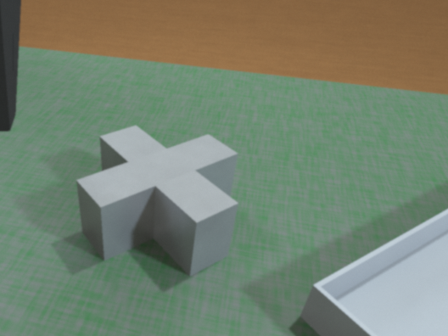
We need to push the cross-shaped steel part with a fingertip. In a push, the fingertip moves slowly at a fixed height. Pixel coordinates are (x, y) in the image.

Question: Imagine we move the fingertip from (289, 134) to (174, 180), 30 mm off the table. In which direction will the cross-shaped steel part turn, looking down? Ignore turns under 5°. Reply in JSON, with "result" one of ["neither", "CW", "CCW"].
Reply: {"result": "CW"}
